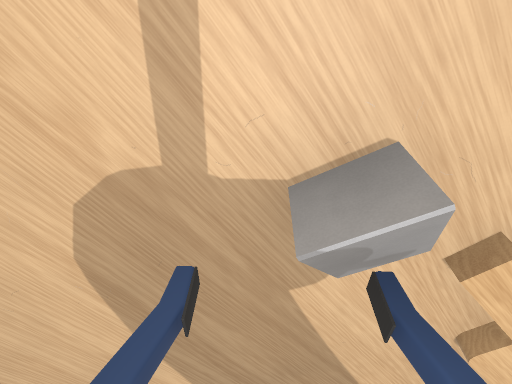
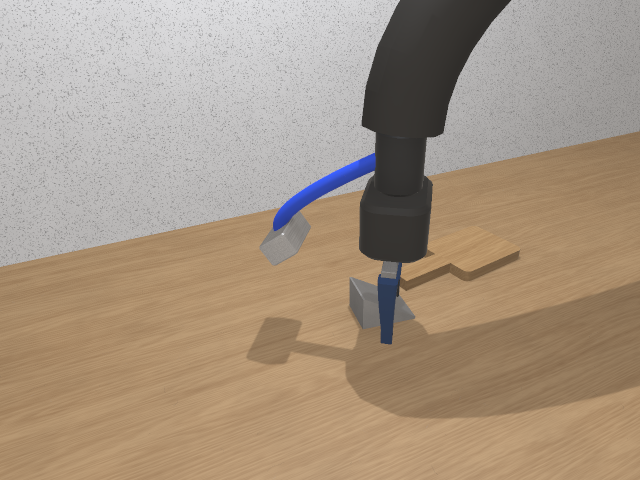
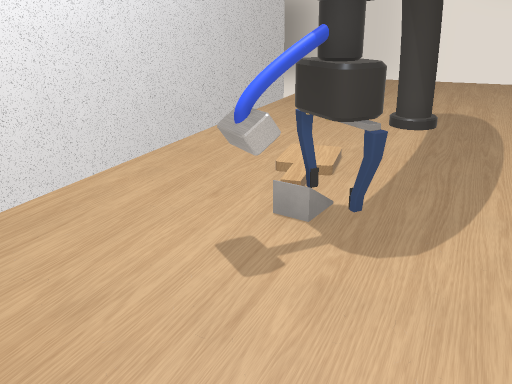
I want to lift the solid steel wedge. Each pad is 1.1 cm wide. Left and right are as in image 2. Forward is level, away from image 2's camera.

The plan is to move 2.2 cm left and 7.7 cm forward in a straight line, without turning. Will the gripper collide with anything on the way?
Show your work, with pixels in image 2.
Path of the gripper's tip: [390, 315] to [363, 274]
Height above the table: 2.3 cm to 2.3 cm
After 4.3 cm, a finger hits the solid steel wedge at [365, 310].
Answer: Yes.
